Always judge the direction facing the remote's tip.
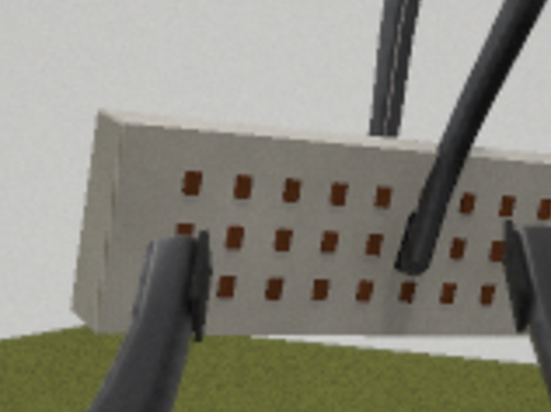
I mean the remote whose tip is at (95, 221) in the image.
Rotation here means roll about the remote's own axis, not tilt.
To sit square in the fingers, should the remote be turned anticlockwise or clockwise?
Anticlockwise
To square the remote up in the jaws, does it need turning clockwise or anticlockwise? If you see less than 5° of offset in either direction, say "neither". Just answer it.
Anticlockwise
